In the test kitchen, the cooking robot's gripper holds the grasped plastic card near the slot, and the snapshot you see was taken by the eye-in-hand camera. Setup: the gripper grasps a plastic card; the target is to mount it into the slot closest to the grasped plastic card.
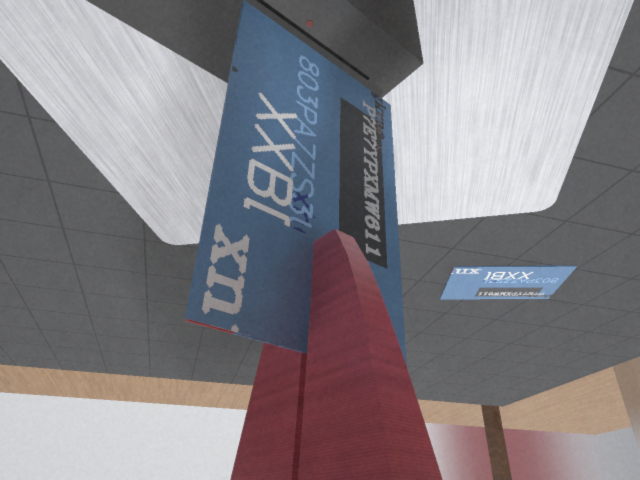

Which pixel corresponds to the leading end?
[324, 58]

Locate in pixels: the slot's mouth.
[302, 31]

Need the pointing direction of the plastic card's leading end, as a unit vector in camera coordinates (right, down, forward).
[0.03, -0.86, 0.50]

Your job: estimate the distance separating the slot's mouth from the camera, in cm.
15.3 cm

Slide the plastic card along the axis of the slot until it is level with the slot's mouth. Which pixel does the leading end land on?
[324, 36]

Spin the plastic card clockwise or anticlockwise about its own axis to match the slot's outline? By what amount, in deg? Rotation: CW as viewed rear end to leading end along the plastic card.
0°

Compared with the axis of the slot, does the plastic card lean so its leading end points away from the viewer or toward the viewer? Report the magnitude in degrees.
Toward, 2°

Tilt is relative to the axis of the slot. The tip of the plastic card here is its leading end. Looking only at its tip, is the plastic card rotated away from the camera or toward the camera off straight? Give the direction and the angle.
Toward the camera, 2°

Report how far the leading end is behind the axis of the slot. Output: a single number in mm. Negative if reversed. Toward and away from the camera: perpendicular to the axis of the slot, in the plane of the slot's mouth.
2

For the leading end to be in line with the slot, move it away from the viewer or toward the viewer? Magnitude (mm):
Toward, 2 mm
